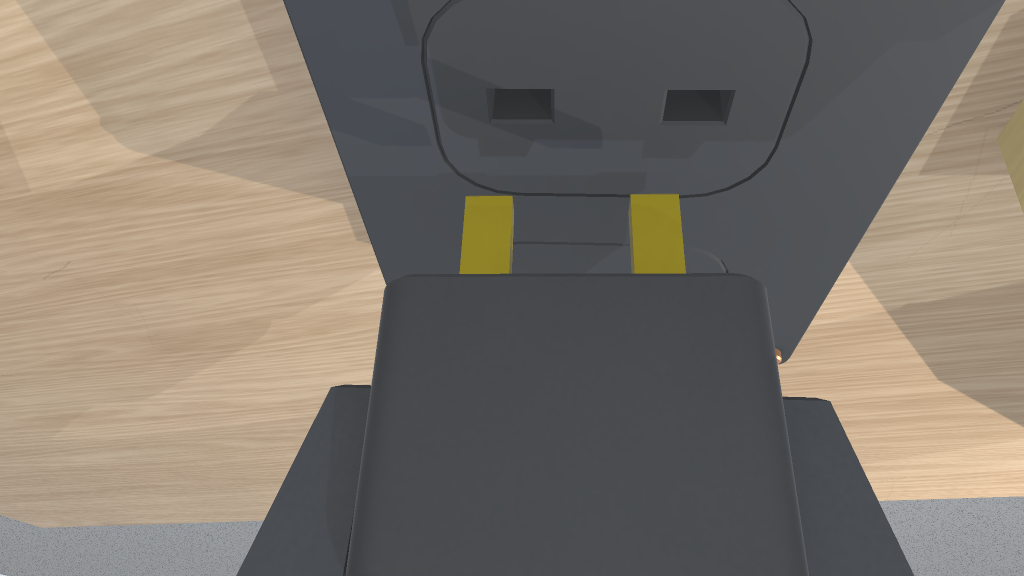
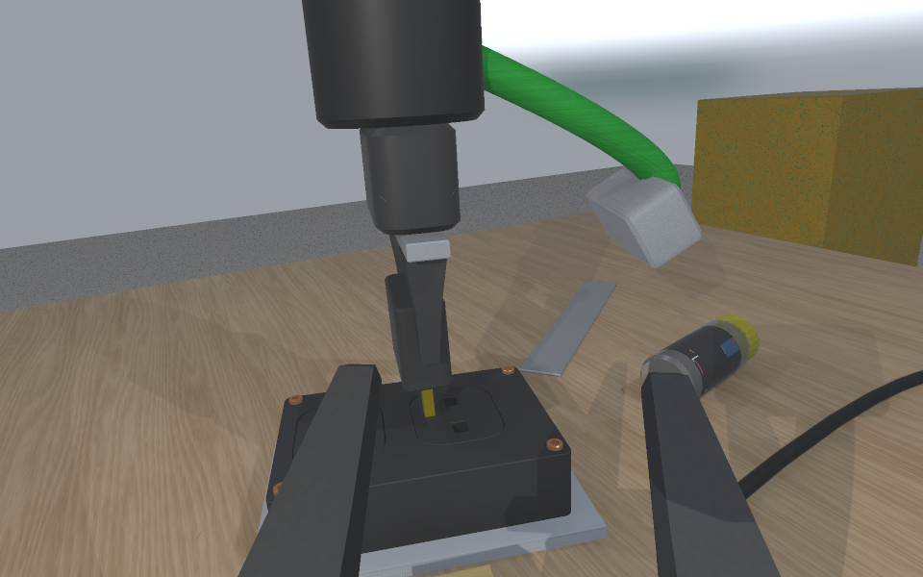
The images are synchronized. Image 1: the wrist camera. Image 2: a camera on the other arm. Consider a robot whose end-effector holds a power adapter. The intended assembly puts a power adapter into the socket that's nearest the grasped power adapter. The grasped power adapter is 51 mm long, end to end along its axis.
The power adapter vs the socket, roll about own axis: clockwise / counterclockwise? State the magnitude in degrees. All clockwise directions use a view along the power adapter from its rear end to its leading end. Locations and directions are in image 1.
counterclockwise, 0.9°

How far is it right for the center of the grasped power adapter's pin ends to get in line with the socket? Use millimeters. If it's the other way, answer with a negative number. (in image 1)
4.7

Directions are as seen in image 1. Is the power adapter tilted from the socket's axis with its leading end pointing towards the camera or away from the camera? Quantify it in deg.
towards, 1.5°

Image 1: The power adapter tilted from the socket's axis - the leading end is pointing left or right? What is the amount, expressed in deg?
left, 1.1°

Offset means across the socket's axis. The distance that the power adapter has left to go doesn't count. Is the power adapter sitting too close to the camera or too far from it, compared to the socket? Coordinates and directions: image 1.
Too far

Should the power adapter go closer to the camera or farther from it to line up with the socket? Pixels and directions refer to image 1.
Closer
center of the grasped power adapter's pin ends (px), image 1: (571, 201)
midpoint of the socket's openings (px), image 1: (607, 107)
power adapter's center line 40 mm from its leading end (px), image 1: (572, 496)
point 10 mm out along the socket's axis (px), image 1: (608, 169)
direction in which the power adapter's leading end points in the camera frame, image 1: [0.03, -0.87, 0.49]
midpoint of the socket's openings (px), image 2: (455, 413)
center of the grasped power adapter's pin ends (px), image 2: (425, 400)
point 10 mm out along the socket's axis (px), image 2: (453, 392)
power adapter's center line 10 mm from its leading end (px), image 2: (422, 379)
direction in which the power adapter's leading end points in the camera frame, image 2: [0.08, 0.94, 0.33]
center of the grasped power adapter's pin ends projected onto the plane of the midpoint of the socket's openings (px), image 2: (426, 412)
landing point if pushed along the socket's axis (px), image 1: (571, 167)

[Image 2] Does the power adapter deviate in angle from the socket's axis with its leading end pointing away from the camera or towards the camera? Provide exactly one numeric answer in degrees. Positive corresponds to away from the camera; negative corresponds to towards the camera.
1.4
